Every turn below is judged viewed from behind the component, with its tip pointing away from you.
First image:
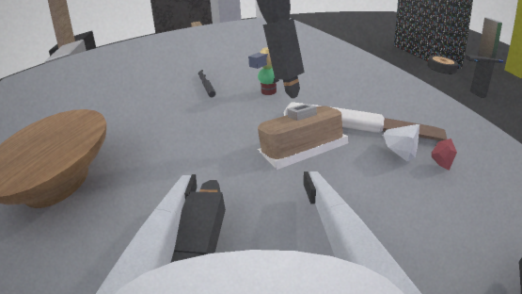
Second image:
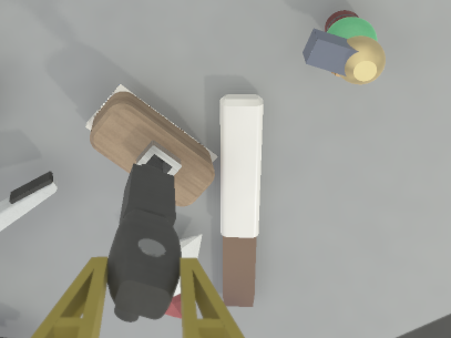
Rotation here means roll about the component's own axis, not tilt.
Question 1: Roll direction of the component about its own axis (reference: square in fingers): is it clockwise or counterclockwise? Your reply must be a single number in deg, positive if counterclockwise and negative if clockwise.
-18
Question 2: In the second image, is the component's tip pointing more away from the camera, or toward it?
Away
